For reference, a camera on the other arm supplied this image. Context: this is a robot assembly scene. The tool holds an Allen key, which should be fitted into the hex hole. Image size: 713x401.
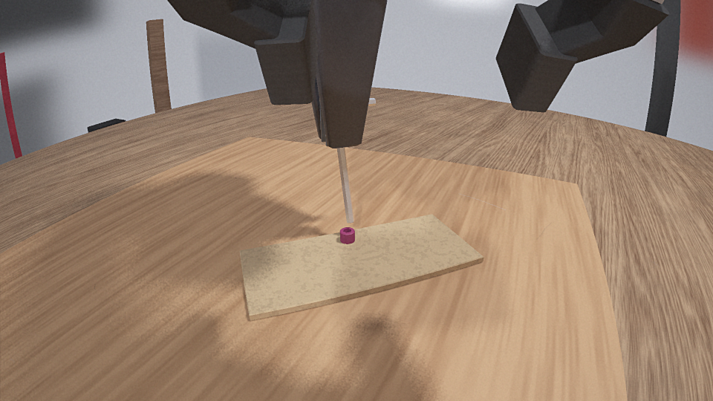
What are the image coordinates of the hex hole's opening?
[347, 230]

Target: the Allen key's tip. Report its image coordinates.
[350, 222]

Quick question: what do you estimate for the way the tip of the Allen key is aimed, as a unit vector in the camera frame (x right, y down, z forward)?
[0.12, 0.97, 0.22]

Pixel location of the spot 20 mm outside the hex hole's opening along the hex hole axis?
[346, 197]

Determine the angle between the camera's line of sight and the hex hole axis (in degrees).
60.2°

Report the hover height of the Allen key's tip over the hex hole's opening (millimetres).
2.8 mm

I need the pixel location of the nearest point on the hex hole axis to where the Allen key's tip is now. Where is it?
[347, 226]

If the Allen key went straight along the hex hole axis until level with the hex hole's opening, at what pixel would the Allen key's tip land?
[350, 226]

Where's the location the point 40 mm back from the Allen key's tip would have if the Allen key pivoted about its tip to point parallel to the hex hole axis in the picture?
[349, 152]

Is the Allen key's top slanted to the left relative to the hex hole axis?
yes

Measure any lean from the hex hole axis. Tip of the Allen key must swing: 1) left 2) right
1

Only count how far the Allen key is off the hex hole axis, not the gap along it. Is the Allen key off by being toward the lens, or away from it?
Away from the lens, 4.3 mm.

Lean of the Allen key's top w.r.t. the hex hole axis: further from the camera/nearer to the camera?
further

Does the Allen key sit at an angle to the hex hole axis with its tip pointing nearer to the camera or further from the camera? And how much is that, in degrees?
nearer, 12.2°

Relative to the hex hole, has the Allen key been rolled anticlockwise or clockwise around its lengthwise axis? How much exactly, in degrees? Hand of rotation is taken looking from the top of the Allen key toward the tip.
Unclear from this view: probably between 13.0° clockwise and 46.0° anticlockwise. I'd look again from closer, or from another side.
